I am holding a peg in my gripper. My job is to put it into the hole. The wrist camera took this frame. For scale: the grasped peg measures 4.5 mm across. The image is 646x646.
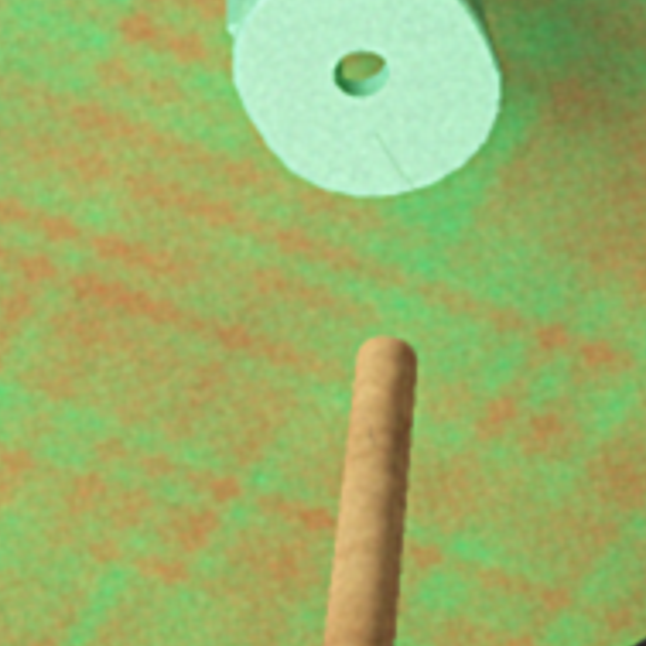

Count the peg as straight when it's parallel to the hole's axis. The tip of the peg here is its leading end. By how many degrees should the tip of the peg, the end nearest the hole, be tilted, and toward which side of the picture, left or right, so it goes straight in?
8° to the left
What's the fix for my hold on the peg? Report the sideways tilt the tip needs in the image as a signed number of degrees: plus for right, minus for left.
-8°
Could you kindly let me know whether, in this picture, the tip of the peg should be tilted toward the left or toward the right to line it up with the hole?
The tip should be tilted toward the left.
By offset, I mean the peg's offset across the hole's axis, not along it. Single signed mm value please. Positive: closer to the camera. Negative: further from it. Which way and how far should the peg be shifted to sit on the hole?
3
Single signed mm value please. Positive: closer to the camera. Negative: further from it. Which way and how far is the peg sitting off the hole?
-3
